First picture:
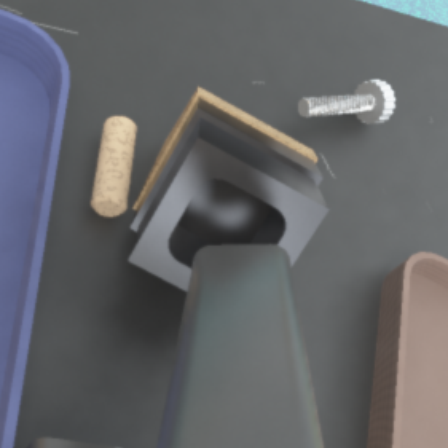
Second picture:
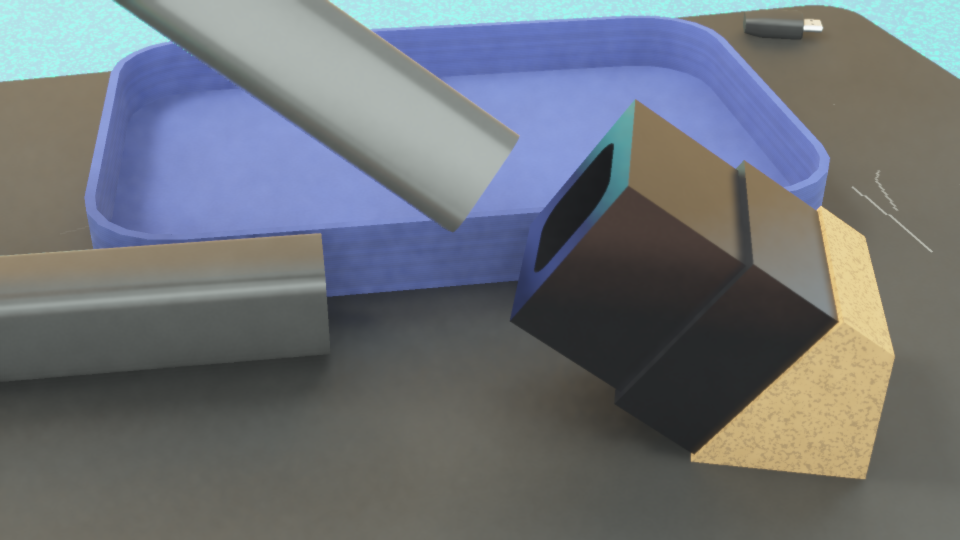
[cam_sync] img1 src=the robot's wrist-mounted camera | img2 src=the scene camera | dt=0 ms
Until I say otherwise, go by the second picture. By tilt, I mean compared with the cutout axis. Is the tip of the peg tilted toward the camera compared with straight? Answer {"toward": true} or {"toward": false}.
{"toward": true}
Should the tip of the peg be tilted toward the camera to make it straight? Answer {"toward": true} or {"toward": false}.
{"toward": false}
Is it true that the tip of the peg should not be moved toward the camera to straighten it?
Yes
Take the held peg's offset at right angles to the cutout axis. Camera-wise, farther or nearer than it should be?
Nearer
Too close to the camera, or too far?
Too close.
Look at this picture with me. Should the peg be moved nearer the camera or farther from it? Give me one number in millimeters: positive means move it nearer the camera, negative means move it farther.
-3.7 mm
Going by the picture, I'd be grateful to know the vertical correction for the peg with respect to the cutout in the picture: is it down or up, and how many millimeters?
Up, 6.4 mm
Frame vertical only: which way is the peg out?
Toward the bottom
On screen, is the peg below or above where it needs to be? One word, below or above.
below
